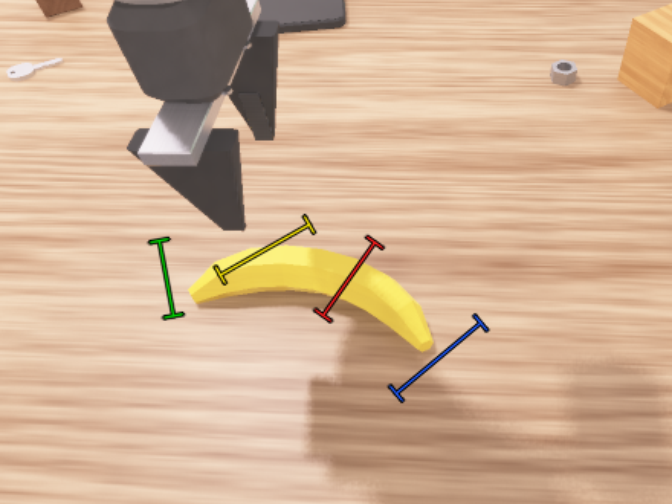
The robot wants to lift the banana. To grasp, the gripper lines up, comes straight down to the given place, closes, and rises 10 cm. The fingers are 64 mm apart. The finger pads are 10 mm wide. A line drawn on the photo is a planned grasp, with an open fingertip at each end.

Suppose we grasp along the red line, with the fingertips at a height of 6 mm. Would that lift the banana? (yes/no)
yes
